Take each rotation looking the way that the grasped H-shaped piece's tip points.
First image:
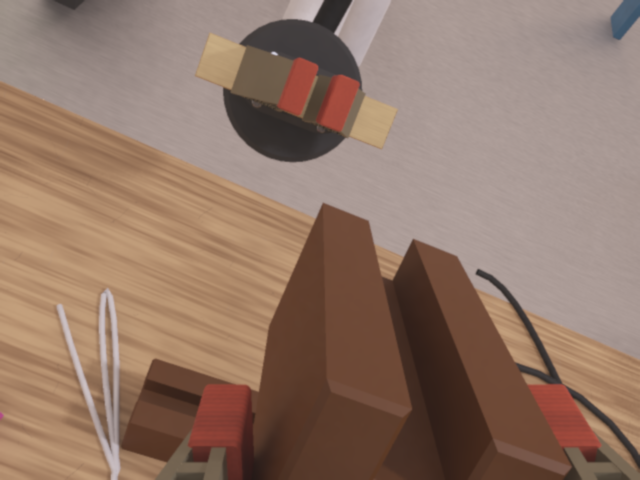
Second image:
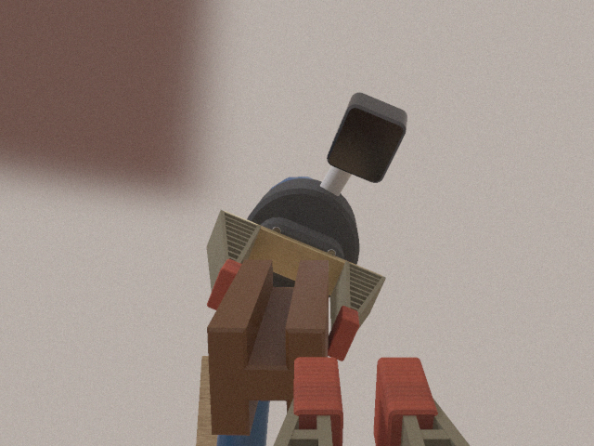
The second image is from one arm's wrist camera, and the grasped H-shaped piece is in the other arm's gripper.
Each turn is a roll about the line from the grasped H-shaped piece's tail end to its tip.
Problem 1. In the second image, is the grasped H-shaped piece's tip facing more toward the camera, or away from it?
toward

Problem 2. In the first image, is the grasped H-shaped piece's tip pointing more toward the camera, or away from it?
away

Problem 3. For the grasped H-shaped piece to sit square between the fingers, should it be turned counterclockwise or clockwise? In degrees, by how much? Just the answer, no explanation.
counterclockwise, 23°
